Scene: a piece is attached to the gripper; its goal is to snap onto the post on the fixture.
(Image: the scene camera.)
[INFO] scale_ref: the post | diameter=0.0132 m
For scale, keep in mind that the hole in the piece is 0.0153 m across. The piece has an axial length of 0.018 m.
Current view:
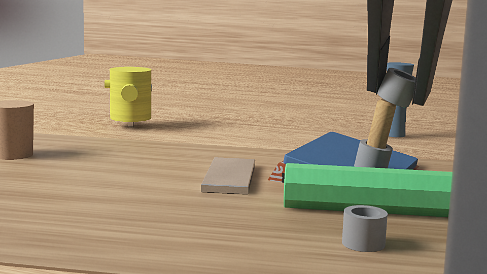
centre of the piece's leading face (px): (392,99)
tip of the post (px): (387,100)
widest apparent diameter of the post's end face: 14 px
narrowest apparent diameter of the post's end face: 3 px
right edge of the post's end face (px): (394,102)
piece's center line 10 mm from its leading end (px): (399,86)
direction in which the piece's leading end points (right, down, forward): [-0.35, 0.87, 0.36]
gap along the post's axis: 2 mm
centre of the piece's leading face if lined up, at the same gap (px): (388,97)
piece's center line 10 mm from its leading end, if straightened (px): (396,85)
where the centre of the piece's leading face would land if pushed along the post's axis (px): (392,102)
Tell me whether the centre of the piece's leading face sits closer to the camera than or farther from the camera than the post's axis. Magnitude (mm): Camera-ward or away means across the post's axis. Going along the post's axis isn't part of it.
Can't tell exactly from this view: probably between 8 mm closer and 7 mm farther. A closer look or another angle would help.
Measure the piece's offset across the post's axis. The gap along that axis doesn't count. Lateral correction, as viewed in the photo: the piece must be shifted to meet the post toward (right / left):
Left
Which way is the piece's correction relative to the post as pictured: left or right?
Left
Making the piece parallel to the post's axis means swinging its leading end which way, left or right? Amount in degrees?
11° right
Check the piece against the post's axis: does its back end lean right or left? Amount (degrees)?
11° right
